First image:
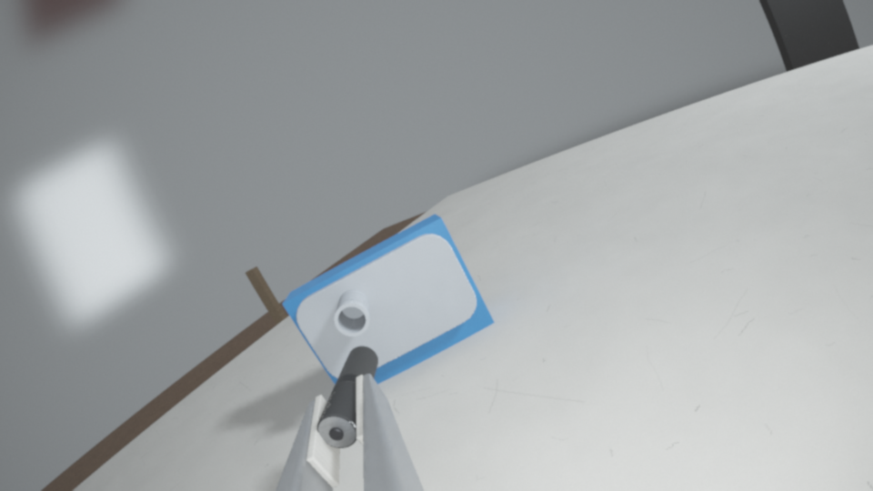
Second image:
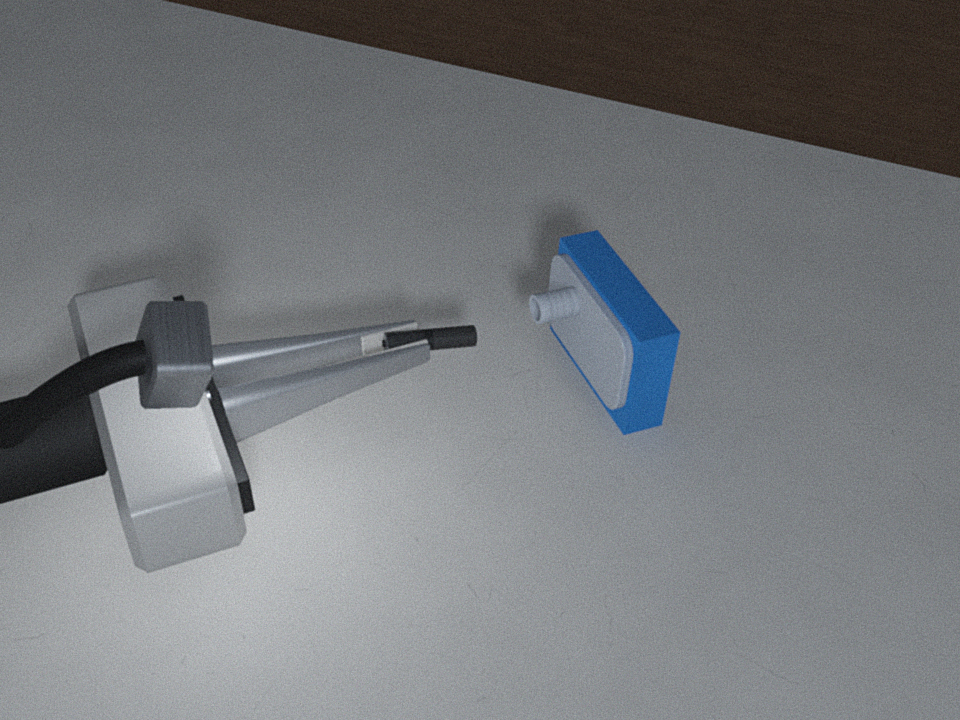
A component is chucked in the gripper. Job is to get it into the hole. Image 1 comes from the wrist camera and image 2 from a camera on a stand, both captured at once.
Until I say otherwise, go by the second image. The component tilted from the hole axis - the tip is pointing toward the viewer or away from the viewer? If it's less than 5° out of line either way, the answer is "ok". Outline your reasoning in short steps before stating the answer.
Tip at (474, 335)
30 mm back along its center line: (414, 340)
If it were straight, that would be at (416, 348)
The difference has a component of 0.8 px away from the viewer
At about 0.56 px/mm, that's 0.8 / 0.56 = 1.4 mm
Its rear end leans asin(1.4 / 30) = 3° that way, so its tip points toward the viewer
Final answer: ok
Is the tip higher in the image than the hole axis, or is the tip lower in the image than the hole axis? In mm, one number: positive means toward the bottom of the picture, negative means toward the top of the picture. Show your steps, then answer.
Tip at (474, 335), hole at (535, 309)
Gap along the axis ≈ 33.3 mm
Pushed straight in, it lands at (537, 321)
Its miss has a component of 12.0 px toward the bottom of the picture
Scale that way ≈ 2.04 px/mm
Offset = 12.0 / 2.04 = 5.9 mm
Final answer: +5.9
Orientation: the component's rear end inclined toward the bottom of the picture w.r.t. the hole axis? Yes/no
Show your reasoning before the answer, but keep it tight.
Tip at (474, 335)
30 mm back along its center line: (414, 340)
If it were straight, that would be at (416, 348)
The difference has a component of 8.2 px toward the top of the picture
At about 2.11 px/mm, that's 8.2 / 2.11 = 3.9 mm
Its rear end leans asin(3.9 / 30) = 7° that way, so its tip points toward the bottom of the picture
Final answer: no
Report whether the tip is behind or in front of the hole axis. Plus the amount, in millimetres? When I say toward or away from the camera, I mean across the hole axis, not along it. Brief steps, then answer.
The second image: tip at (474, 335), hole at (535, 309)
The first image: tip at (363, 359), hole at (351, 320)
Let g be the gap along the axis, d the offset away from the second image's camera, and s the offset downward in the second image
s ≈ 5.9 mm
In the second image it looks 31.3 mm out along the axis: 0.93 g + 0.36 d = 31.3
In the first image it looks 12.8 mm out along the axis: 0.34 g + 0.93 d + 0.16 s = 12.8
Solving: g = 33.5 mm, d = 0.5 mm
Final answer: behind, 0.5 mm
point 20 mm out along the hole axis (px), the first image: (349, 338)
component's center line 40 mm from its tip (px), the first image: (339, 423)
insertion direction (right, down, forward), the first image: [-0.15, -0.16, 0.98]
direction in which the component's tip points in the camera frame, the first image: [-0.01, -0.16, 0.99]
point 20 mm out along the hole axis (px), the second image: (497, 317)
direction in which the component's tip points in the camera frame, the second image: [0.96, -0.09, 0.26]
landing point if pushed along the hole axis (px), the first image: (364, 325)
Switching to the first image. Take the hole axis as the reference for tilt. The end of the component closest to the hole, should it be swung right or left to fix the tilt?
It should be swung left.
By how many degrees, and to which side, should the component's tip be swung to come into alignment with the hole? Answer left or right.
8 degrees, left
